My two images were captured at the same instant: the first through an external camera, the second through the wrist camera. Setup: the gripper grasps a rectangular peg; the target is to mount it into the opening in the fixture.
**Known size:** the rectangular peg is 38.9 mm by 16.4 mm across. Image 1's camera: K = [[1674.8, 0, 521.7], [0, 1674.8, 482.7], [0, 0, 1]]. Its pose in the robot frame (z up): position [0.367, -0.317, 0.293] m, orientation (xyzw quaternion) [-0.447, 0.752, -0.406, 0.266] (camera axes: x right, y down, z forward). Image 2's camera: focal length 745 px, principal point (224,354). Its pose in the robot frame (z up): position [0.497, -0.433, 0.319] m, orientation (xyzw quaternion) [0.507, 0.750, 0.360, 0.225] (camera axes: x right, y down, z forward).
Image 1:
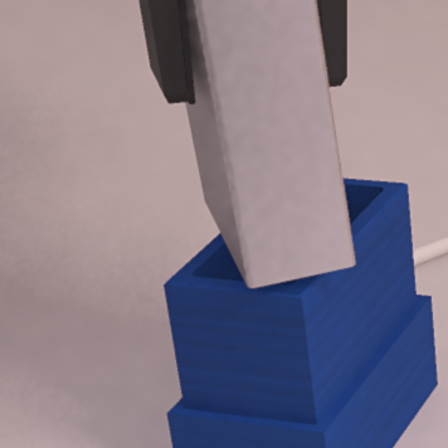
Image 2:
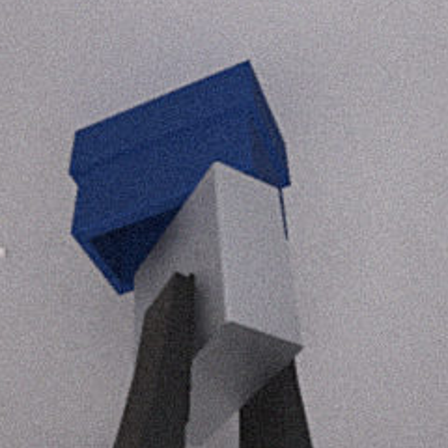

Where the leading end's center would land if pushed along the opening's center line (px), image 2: (202,229)
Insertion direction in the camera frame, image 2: [-0.03, -0.77, 0.64]
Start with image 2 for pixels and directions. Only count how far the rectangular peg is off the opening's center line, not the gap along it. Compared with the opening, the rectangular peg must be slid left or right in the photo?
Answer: Left
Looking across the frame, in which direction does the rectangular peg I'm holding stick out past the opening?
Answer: To the right.
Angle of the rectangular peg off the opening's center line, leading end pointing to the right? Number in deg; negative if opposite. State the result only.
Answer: -2
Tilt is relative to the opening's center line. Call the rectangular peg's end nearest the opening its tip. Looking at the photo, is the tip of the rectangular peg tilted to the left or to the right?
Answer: To the left.
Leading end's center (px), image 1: (276,230)
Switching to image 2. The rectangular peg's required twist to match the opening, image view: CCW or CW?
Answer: CW
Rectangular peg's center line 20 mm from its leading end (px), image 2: (206,301)
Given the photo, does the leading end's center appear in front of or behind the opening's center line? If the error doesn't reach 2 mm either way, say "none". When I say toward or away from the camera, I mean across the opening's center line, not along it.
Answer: In front
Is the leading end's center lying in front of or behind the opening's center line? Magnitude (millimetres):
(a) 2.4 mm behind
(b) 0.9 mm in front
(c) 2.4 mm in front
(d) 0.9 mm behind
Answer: c
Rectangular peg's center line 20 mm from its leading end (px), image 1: (254,106)
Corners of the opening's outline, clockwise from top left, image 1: (188,275), (293,179), (385,187), (291,286)
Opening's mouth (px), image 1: (292,229)
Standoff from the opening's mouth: 2.3 mm
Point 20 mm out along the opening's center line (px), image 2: (179,299)
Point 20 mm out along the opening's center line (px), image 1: (278,108)
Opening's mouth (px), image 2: (180,237)
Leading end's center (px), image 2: (202,236)
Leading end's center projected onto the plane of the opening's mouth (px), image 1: (277,243)
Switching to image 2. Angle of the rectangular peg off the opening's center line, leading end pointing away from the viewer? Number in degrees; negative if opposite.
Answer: -2
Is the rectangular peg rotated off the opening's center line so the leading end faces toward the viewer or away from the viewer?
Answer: Toward
